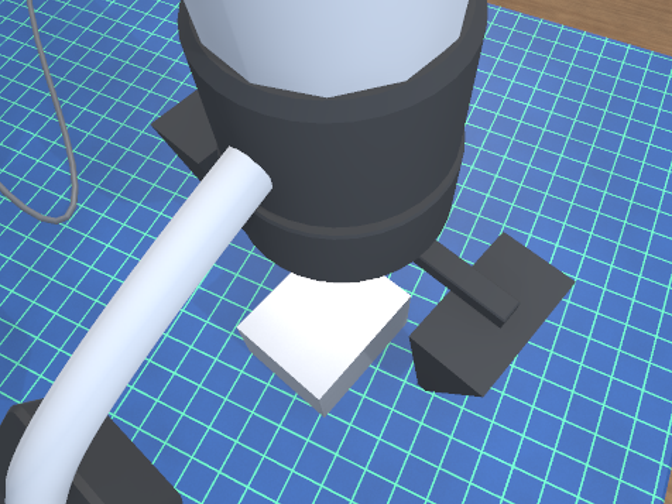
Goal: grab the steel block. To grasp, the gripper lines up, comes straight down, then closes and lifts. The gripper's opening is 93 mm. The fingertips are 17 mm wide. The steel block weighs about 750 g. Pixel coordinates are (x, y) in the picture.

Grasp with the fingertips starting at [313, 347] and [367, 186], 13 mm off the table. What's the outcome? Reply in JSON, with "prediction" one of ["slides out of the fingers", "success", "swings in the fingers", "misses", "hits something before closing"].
{"prediction": "hits something before closing"}
